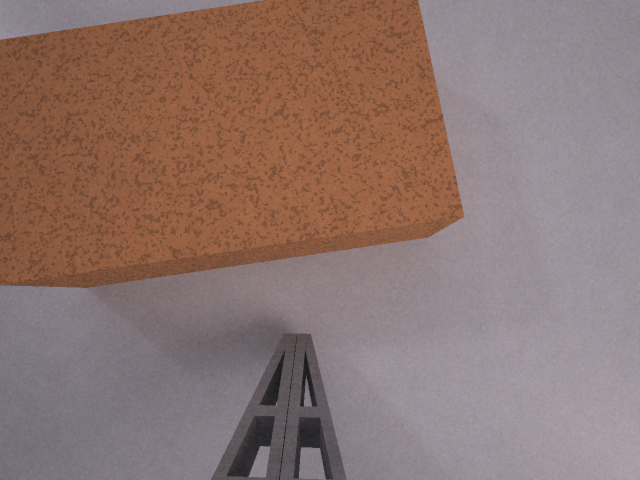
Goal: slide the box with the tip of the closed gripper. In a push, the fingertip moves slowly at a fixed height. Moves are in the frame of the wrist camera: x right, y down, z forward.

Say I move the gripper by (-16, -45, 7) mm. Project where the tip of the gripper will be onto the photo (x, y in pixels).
(253, 209)

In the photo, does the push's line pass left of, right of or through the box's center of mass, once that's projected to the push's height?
Through it

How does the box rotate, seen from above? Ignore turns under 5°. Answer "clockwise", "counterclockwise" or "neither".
neither
